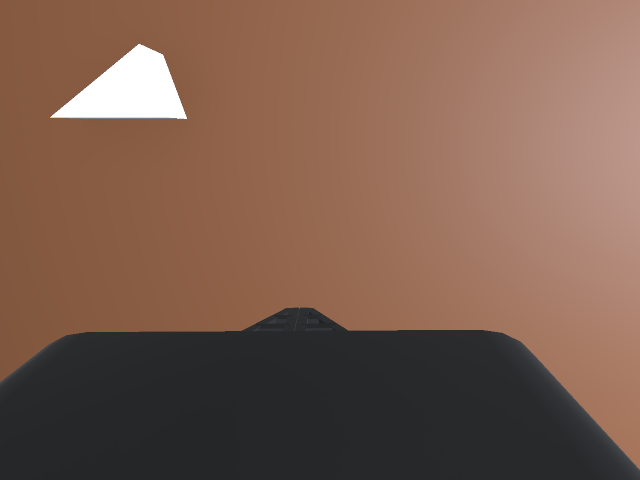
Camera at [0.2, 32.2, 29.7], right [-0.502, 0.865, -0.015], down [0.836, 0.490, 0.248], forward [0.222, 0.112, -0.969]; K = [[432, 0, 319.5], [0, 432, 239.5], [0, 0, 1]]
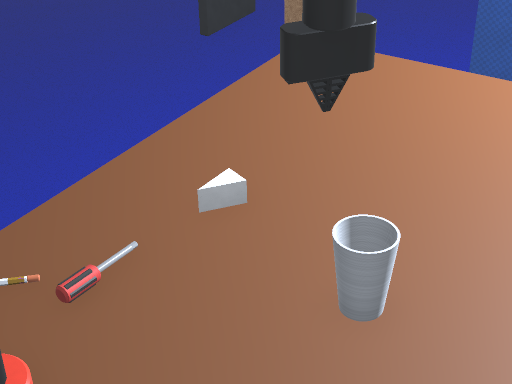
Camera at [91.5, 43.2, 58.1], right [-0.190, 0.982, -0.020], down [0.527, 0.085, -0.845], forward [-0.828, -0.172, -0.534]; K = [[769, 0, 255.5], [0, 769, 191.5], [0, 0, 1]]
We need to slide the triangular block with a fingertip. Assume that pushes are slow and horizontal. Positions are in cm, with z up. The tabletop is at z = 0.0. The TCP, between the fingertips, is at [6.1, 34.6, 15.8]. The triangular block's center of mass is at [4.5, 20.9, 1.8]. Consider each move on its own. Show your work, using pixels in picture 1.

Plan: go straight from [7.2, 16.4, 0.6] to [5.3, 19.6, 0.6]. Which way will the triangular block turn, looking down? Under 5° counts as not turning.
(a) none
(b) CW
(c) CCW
Center of mass: [132, 95]
Path: [61, 98] to [118, 98]
Looking along the push, its line passes 0.1 cm right of the center of mass.
The fingertip meets that side 55° from head-on, so it slides along it, and the force ends up right of the center of mass.
That turns it counterclockwise.
Answer: c

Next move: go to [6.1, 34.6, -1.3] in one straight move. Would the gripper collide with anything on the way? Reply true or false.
Path of the gripper's tip: [299, 313] to [313, 217]
Height above the table: 15.8 cm to -1.3 cm
After 15.8 cm, a finger hits the table at [313, 223].
Answer: true
